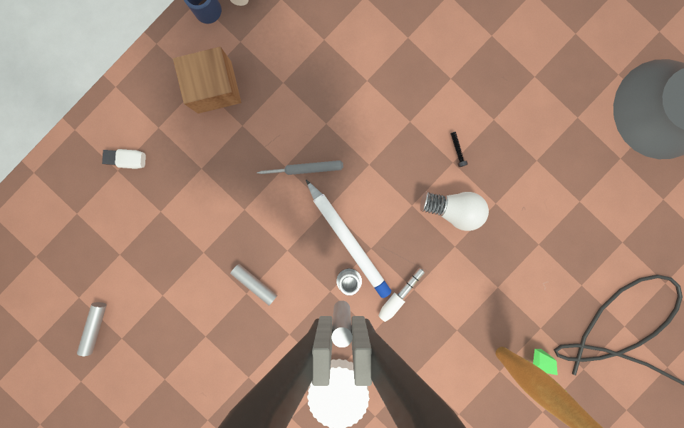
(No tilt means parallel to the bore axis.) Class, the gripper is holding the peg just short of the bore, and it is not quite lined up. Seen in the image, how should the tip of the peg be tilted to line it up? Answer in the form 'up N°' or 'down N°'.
down 3°

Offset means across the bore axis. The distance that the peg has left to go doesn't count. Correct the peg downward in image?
No

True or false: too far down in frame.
True

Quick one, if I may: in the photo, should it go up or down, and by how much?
Up, 4.0 mm

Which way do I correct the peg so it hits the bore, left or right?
right

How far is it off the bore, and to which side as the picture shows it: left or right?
6.2 mm to the left

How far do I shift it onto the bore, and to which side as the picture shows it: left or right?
6.2 mm to the right
